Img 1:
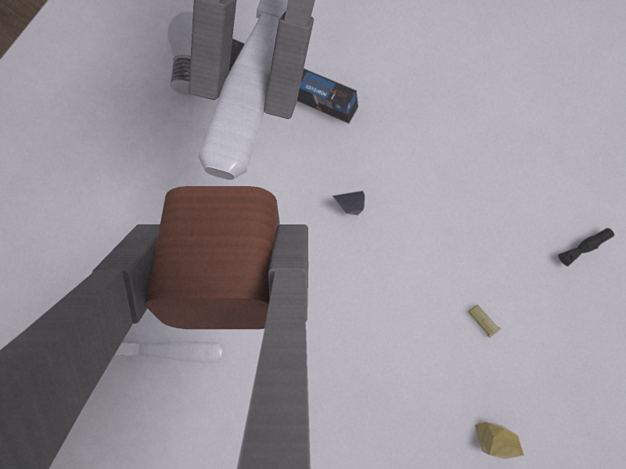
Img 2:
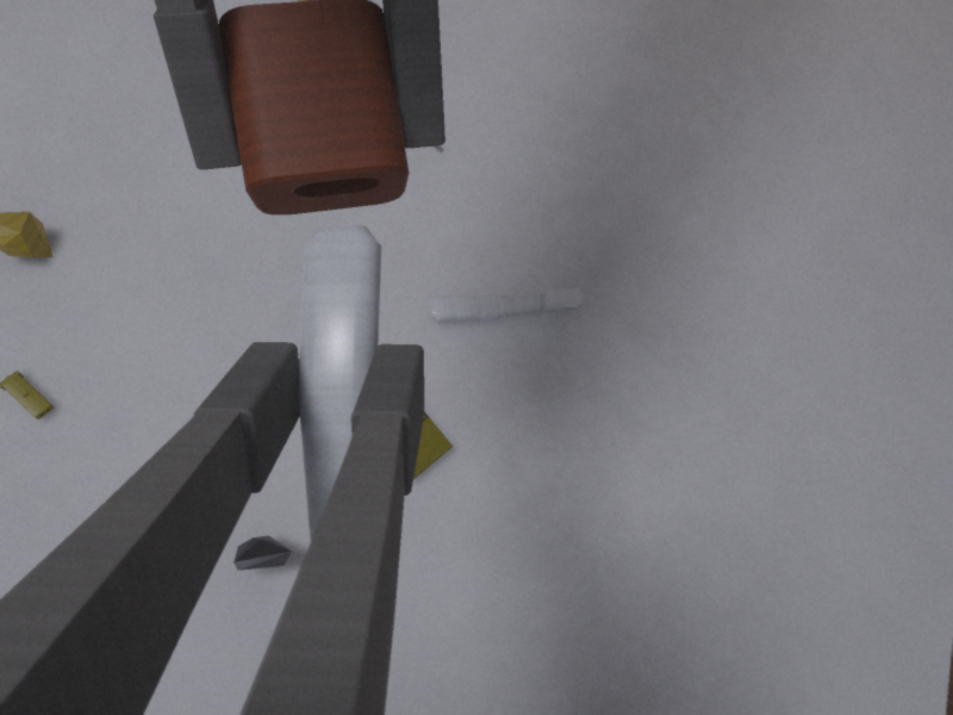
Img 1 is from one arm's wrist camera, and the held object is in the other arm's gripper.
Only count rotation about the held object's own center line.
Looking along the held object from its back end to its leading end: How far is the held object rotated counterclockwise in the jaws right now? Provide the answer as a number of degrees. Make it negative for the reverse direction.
3

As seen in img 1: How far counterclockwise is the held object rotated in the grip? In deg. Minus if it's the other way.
-3

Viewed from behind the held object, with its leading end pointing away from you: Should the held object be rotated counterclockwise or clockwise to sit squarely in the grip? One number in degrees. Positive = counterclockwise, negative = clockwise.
-3
